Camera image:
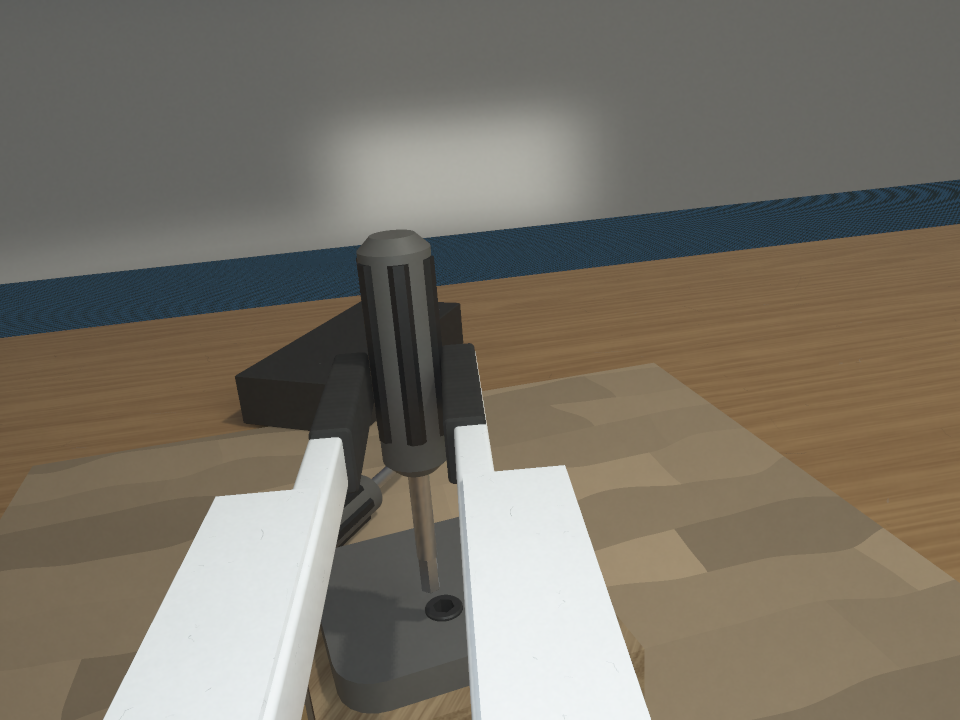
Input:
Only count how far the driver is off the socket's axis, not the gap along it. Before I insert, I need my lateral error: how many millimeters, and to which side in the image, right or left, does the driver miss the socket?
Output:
3 mm, left
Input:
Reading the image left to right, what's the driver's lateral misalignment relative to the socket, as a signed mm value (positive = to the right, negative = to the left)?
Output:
-3 mm
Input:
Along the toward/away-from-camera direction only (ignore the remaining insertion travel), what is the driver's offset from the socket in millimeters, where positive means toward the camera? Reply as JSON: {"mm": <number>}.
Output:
{"mm": 2}
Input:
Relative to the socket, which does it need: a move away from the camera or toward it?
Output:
away
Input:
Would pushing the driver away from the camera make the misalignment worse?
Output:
No
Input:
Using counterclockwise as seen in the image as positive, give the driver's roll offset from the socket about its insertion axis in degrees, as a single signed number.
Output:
-16.5
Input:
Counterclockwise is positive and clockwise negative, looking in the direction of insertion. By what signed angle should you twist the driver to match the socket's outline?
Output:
+16.5°
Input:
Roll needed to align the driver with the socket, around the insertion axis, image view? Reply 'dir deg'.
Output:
ccw 16.5
